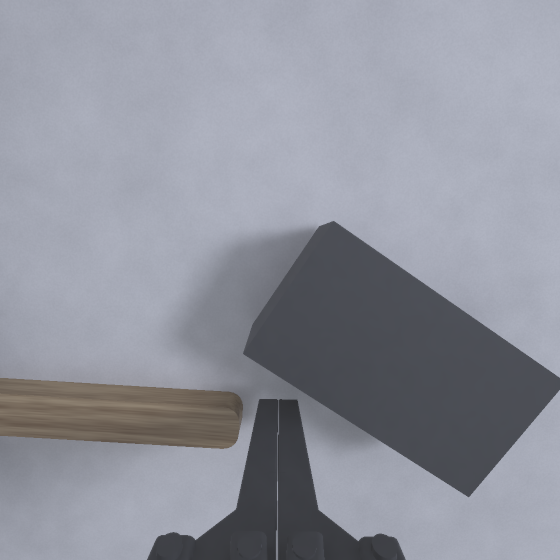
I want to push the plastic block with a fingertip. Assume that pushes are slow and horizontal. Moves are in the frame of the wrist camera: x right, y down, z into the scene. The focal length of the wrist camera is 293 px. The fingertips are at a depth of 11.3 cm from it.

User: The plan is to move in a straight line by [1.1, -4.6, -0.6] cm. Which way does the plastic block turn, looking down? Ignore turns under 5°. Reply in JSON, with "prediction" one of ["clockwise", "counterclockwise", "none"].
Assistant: {"prediction": "clockwise"}
